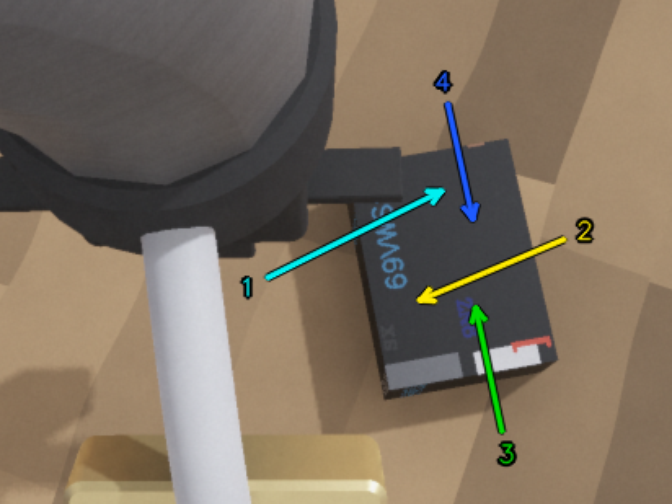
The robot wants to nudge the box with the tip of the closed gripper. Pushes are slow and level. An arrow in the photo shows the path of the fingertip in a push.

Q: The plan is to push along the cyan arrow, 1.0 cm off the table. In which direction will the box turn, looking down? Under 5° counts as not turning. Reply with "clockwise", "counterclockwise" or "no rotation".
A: clockwise
